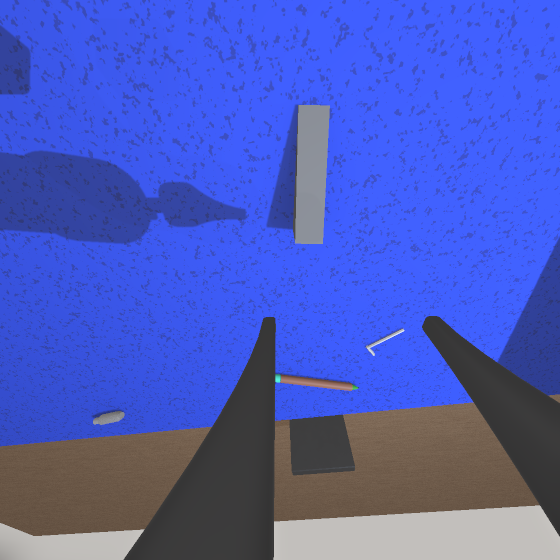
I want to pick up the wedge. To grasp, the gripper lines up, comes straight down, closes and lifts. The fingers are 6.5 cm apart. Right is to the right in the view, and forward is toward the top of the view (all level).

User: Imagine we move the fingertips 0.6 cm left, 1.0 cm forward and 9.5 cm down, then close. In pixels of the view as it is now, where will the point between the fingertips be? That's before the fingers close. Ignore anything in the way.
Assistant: [311, 228]

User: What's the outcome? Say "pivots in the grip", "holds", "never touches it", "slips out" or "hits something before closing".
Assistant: never touches it
